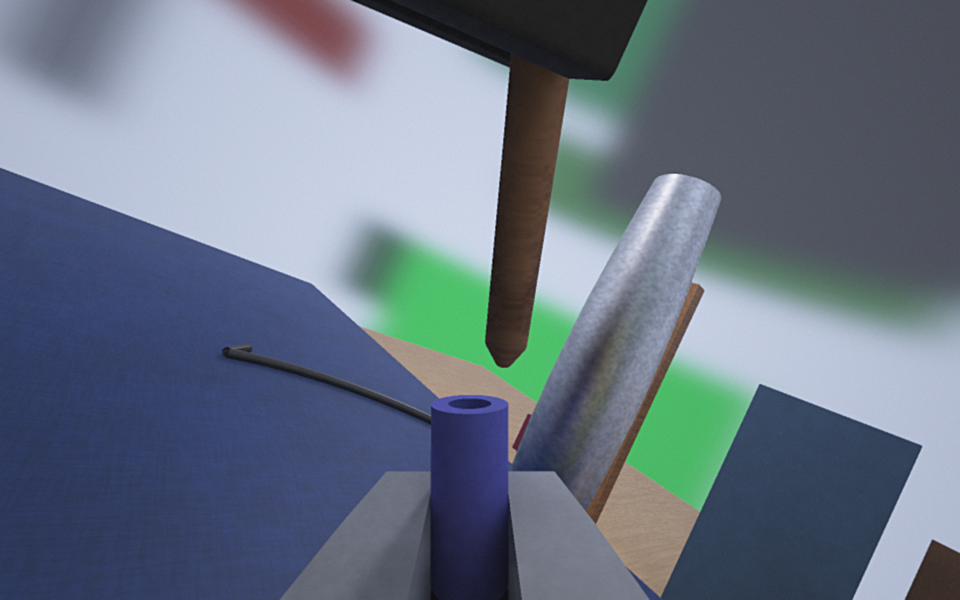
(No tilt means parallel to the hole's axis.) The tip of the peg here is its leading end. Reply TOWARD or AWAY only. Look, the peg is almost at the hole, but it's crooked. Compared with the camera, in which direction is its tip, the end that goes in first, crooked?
AWAY

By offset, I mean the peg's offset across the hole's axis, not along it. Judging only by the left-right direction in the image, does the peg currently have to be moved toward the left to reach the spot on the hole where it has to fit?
Yes

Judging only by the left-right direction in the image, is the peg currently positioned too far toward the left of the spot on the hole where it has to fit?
No

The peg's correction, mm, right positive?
-4.3 mm

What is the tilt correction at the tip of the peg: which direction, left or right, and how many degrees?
Right, 4°
